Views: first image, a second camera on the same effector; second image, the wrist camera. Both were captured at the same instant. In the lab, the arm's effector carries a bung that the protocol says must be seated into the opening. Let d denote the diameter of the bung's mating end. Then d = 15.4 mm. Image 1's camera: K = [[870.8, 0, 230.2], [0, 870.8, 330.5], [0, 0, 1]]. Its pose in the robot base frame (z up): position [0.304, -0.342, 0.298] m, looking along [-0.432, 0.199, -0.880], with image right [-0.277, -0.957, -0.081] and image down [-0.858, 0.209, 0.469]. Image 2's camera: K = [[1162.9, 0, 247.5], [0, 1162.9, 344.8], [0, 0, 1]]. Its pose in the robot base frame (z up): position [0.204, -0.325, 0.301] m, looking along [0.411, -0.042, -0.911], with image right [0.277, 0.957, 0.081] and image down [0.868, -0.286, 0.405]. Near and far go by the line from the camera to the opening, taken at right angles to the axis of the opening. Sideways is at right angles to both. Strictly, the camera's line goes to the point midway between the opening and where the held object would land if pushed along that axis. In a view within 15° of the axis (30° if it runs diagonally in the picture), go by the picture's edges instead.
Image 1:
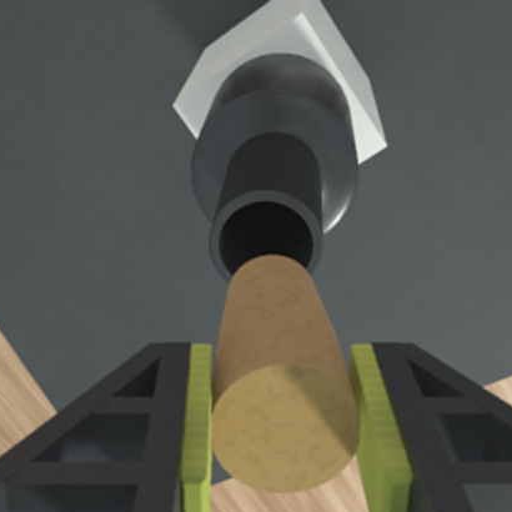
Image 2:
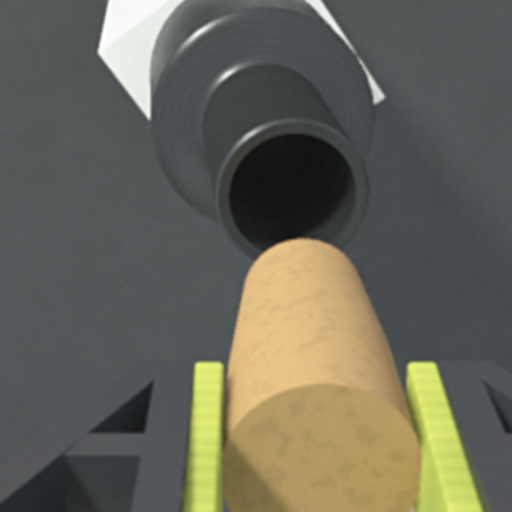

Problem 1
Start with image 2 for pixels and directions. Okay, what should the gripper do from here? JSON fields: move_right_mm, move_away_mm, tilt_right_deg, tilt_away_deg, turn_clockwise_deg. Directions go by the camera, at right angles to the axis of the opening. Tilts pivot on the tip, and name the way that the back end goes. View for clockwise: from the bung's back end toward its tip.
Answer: {"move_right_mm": 2.9, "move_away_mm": -2.2, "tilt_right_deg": 5, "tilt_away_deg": 0, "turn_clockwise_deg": 0}
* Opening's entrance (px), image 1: (265, 246)
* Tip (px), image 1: (271, 296)
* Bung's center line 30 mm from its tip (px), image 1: (282, 402)
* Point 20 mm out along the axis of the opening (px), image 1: (259, 296)
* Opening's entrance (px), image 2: (292, 196)
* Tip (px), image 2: (302, 294)
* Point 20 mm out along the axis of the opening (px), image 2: (313, 248)
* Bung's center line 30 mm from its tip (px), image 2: (317, 435)
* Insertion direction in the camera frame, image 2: [-0.08, -0.41, 0.91]
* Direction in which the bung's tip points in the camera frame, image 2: [0.00, -0.44, 0.90]
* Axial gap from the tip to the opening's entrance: 26 mm
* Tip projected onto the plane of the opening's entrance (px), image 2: (277, 219)
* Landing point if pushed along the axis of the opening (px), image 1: (277, 229)
